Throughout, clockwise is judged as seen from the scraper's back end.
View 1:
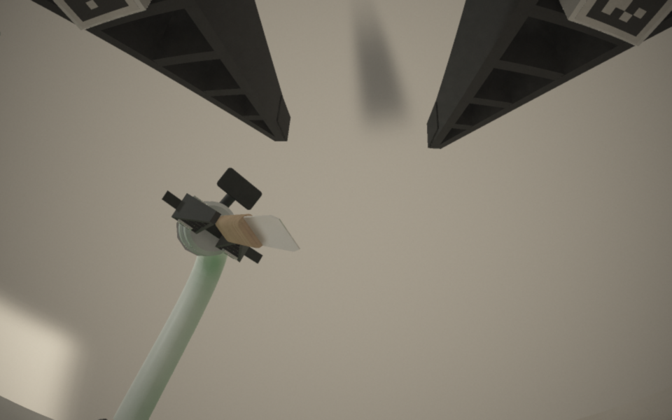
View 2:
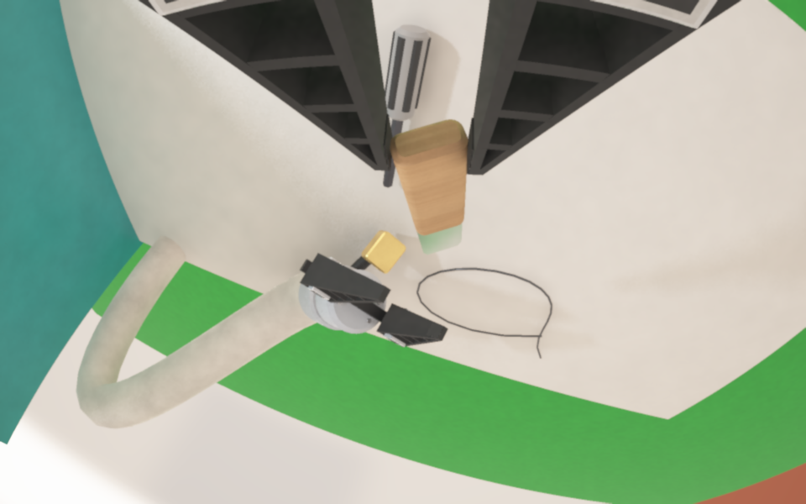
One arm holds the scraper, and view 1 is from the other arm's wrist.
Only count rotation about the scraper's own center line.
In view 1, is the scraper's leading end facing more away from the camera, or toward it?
toward

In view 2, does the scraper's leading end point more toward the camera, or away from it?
away

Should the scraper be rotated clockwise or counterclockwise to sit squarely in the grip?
clockwise
